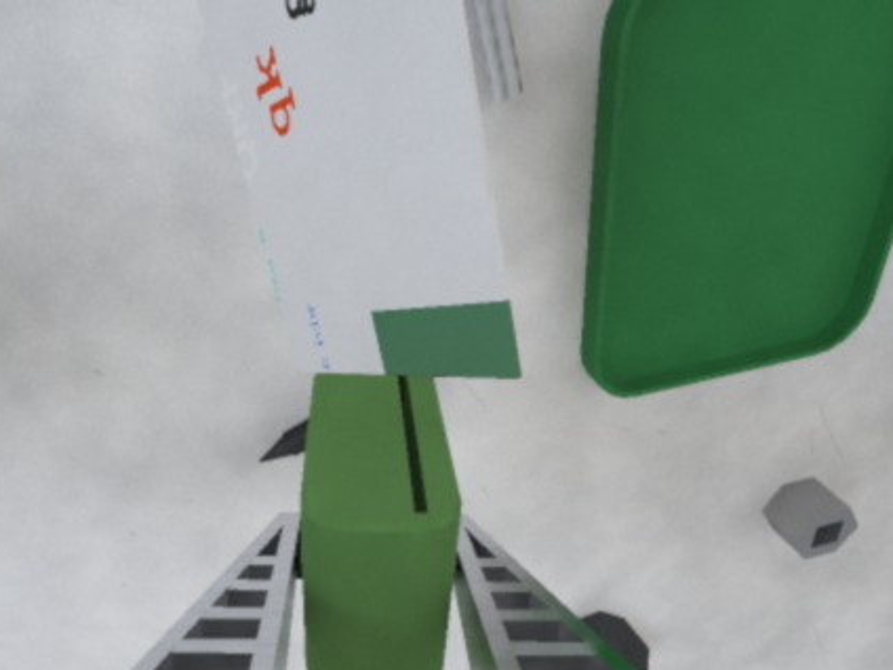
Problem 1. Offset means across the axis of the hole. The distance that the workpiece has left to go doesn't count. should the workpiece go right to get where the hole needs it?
yes

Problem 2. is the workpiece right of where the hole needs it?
no

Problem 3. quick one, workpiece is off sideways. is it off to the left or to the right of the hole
to the left

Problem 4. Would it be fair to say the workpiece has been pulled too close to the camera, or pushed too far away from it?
pulled

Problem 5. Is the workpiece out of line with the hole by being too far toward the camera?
Yes

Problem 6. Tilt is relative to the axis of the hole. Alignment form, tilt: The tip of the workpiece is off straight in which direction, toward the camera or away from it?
The tip is off straight by 11° toward the camera.

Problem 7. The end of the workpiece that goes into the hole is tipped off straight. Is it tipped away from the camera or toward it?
toward

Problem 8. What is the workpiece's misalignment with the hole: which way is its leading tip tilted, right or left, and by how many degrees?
Right, 15 degrees

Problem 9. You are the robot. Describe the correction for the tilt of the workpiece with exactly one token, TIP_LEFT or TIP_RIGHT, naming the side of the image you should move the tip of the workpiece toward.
TIP_LEFT

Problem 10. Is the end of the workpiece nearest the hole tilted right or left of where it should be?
right
